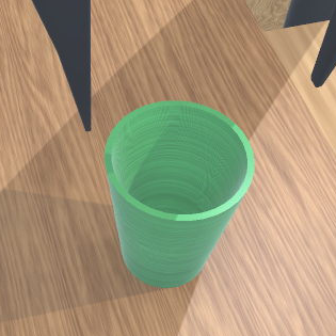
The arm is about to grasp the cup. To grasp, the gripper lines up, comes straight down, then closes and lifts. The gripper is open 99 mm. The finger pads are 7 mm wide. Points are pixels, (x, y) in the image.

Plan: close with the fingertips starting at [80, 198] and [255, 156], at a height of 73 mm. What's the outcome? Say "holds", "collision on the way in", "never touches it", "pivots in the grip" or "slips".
holds
